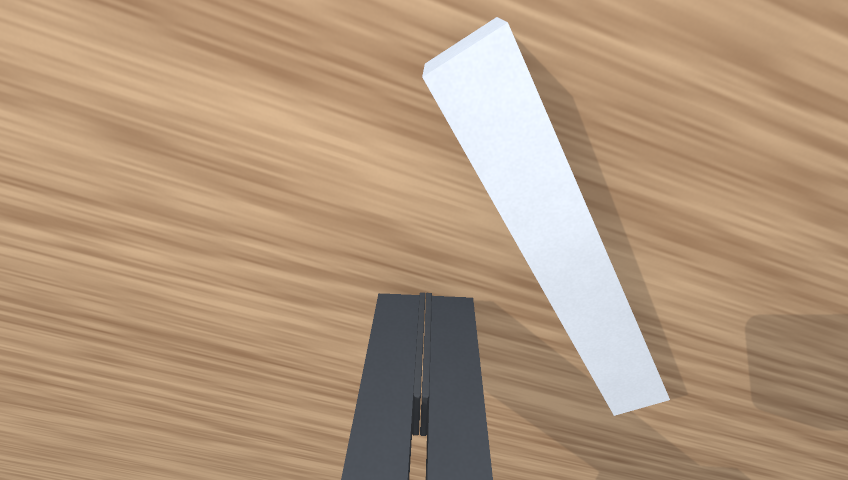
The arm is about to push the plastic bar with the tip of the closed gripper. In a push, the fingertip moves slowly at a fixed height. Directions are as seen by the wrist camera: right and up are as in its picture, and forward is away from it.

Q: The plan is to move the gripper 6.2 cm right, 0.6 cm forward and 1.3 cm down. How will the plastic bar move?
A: It slides, and turns counterclockwise by about 20° (seen from above).
